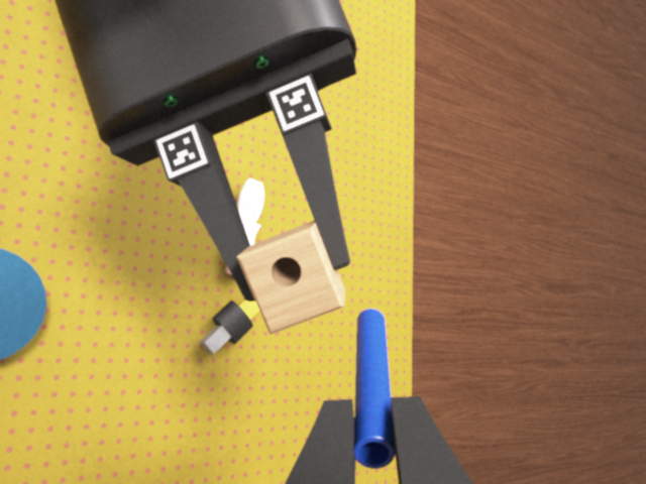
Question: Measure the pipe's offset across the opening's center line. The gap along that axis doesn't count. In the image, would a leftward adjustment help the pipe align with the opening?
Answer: Yes
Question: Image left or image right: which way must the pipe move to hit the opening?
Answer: Image left
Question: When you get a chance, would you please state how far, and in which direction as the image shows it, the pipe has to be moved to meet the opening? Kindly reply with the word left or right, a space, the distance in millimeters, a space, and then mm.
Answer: left 27 mm
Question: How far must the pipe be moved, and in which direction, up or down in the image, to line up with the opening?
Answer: 11 mm up
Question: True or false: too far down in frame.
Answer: True
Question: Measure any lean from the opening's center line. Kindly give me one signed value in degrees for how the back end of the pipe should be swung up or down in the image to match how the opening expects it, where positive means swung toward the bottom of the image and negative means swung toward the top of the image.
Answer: -12°
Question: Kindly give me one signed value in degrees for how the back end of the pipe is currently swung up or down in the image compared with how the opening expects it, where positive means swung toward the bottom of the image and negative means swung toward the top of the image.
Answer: +12°
